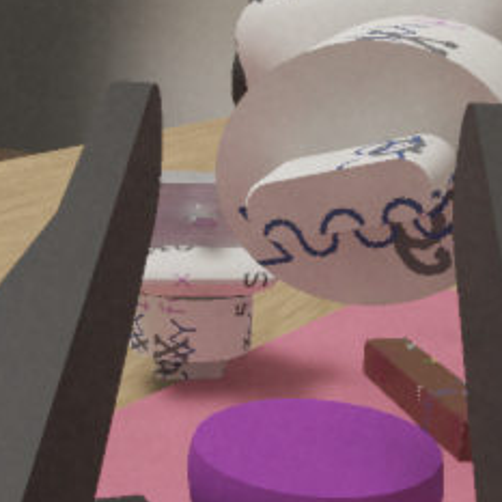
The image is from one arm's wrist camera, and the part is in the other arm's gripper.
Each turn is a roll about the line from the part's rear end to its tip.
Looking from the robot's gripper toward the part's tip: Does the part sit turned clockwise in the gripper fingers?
yes

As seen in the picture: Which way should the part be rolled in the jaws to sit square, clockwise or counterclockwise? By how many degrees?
clockwise, 17°

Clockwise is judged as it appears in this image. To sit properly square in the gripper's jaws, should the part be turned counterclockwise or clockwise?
clockwise
